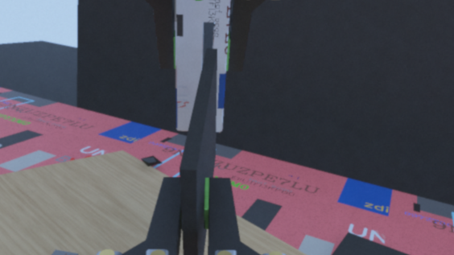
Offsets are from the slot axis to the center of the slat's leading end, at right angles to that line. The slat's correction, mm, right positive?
-2.9 mm
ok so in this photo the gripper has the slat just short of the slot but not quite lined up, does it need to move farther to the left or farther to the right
farther to the left
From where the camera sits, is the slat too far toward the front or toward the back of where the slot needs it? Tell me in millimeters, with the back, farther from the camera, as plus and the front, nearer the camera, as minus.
+2.5 mm
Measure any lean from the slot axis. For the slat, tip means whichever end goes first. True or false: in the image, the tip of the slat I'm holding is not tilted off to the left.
True
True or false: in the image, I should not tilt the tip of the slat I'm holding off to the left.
False
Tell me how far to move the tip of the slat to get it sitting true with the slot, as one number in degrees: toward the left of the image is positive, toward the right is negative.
4.0°
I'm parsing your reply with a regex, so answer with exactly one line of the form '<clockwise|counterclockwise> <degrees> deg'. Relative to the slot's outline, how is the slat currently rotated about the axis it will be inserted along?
counterclockwise 1.7 deg
